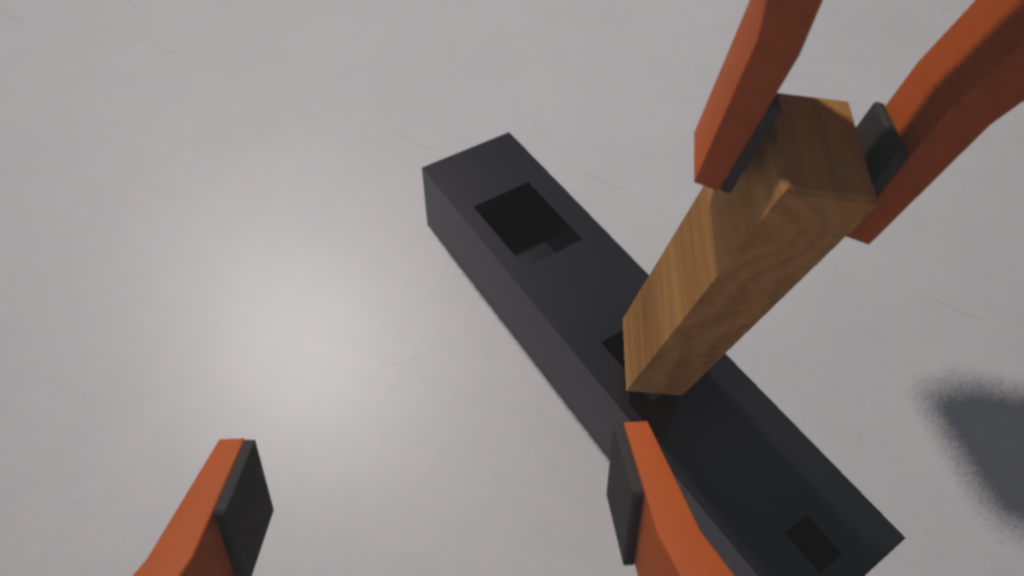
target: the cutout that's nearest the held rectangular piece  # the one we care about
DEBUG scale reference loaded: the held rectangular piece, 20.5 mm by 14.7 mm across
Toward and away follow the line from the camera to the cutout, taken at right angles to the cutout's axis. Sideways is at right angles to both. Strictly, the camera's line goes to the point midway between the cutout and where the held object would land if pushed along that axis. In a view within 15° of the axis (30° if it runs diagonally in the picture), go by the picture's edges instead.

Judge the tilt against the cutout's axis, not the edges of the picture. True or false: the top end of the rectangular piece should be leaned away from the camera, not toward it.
True
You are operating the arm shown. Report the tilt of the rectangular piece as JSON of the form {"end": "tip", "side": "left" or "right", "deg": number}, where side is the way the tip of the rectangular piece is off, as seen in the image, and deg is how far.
{"end": "tip", "side": "left", "deg": 7}
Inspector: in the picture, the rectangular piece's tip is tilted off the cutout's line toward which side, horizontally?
Left
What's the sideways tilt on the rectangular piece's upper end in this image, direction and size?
Right, 7°
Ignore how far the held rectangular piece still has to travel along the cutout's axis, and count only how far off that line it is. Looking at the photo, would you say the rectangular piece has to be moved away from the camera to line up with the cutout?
Yes
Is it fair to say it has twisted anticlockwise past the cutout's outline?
No
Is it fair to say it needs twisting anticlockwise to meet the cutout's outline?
Yes
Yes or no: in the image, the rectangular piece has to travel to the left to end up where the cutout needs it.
Yes
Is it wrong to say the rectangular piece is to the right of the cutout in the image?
No
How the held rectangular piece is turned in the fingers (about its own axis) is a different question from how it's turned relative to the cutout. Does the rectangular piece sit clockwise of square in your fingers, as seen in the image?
No
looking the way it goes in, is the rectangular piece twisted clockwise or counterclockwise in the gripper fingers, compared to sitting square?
counterclockwise
